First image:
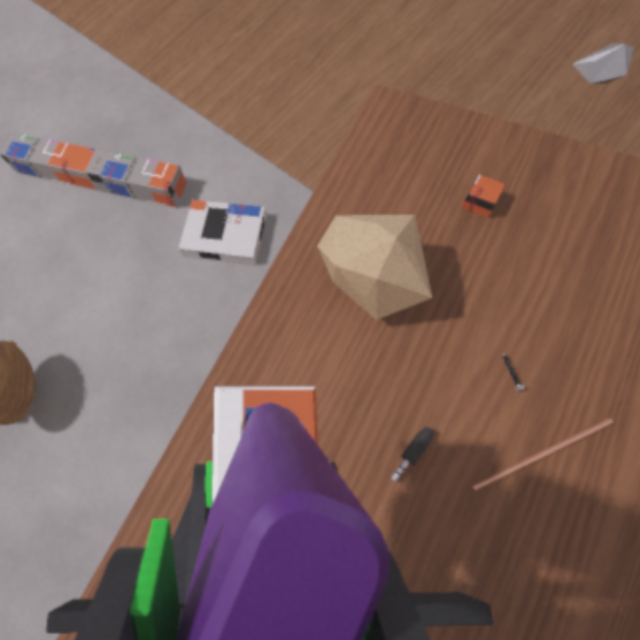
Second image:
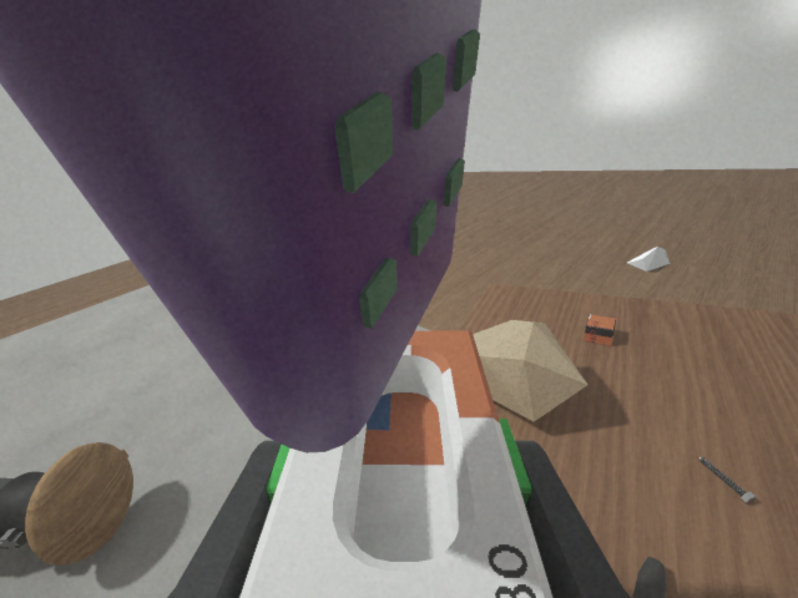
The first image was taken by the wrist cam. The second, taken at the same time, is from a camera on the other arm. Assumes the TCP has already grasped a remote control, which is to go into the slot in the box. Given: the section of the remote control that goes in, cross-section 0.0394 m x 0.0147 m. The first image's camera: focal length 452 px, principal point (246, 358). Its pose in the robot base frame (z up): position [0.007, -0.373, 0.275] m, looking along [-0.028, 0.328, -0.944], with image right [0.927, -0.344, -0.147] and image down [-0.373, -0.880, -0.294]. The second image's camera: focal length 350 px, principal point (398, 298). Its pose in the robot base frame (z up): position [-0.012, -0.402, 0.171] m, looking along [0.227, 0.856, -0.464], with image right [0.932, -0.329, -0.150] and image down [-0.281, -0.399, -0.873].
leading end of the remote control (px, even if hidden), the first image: (254, 470)
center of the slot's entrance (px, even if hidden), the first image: (269, 473)
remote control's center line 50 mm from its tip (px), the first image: (256, 547)
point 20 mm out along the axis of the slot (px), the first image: (272, 470)
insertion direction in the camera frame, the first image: [0.00, 0.29, 0.96]
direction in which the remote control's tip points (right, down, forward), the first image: [0.01, -0.01, 1.00]
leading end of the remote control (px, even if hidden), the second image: (368, 317)
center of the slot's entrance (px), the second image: (403, 421)
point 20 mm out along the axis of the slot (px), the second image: (404, 320)
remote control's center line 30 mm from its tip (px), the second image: (337, 67)
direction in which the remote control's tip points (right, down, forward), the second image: [0.02, 0.69, 0.72]
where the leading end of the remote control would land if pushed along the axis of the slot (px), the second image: (373, 421)
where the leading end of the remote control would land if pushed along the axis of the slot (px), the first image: (253, 474)

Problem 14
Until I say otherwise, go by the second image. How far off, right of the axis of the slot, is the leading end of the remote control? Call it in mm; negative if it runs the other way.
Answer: -5.1

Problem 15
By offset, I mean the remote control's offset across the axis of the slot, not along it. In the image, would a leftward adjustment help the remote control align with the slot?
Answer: No

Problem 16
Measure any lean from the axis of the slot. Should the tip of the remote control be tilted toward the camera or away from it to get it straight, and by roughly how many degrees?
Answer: Toward the camera, 17°

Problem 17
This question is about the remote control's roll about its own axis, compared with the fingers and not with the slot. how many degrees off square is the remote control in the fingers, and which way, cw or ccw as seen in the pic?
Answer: 23° cw

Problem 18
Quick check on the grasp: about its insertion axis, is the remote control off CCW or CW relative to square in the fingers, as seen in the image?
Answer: CW

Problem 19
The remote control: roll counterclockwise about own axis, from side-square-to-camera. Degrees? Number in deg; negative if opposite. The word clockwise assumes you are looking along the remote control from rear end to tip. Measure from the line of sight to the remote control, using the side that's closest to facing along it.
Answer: -33

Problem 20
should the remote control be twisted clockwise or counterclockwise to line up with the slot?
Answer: counterclockwise

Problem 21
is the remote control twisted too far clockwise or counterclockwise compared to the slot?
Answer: clockwise

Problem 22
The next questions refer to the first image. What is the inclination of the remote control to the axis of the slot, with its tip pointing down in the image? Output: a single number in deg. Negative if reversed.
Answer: -18

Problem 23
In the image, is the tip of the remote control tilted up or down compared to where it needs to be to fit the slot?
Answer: up
